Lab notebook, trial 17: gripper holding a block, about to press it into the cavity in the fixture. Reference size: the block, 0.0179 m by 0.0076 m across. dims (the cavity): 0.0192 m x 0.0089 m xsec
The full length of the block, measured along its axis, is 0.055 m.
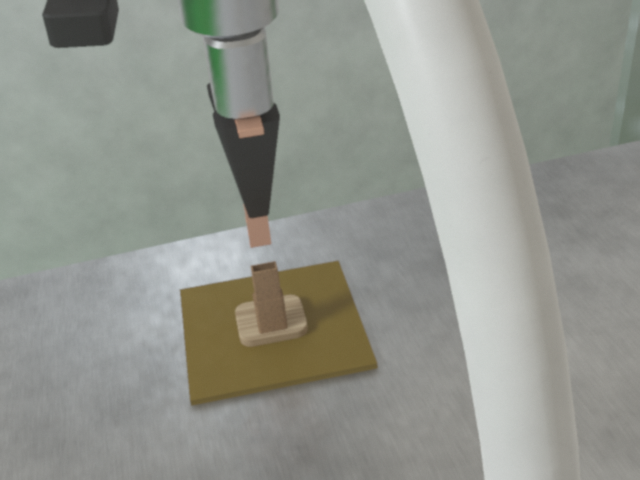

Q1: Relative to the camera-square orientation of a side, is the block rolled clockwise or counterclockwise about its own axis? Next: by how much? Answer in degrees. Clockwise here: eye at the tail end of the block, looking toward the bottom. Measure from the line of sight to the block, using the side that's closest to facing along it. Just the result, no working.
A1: 3° counterclockwise

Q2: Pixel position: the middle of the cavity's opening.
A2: (264, 266)

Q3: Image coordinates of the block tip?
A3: (260, 244)

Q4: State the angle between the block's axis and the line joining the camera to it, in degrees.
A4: 61

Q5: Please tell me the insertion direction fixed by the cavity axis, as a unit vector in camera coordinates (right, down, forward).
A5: [0.07, 0.81, 0.58]

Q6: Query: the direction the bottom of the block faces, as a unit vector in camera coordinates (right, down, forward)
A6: [0.09, 0.87, 0.48]

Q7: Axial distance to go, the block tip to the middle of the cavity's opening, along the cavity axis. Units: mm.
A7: 24.6 mm

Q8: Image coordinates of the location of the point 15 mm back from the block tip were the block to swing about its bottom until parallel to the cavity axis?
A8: (258, 229)

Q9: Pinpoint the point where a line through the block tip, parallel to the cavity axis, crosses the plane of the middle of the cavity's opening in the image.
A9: (263, 267)

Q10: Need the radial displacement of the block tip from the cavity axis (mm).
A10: 0.8
